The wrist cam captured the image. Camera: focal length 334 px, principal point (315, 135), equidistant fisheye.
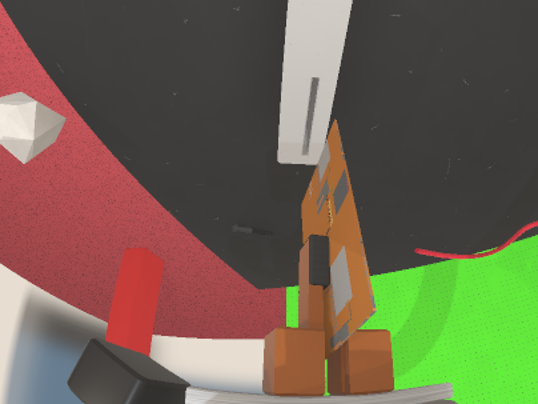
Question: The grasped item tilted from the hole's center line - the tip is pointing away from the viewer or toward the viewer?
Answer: Away
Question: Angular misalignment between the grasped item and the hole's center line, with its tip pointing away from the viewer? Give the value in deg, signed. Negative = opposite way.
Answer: 10.1
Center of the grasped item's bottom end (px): (317, 166)
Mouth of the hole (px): (309, 121)
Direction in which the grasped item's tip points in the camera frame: [-0.07, -0.57, 0.82]
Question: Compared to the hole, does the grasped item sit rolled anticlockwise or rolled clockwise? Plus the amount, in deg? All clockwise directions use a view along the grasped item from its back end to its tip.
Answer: 10.6 degrees clockwise
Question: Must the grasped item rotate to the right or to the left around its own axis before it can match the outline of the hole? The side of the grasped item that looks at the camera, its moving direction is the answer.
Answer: Left
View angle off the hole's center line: 42.7 degrees
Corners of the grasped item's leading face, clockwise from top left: (333, 121), (335, 122), (303, 203), (301, 203)
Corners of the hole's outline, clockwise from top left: (312, 78), (319, 78), (307, 156), (302, 156)
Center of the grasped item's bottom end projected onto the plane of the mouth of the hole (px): (314, 121)
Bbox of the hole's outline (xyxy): [302, 78, 319, 156]
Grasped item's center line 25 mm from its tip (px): (321, 205)
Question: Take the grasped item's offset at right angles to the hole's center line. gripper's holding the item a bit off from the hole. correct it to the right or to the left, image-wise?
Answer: to the left
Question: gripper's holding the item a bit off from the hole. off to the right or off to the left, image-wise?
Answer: to the right
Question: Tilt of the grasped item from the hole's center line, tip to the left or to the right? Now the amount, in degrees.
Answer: 1.9 degrees left
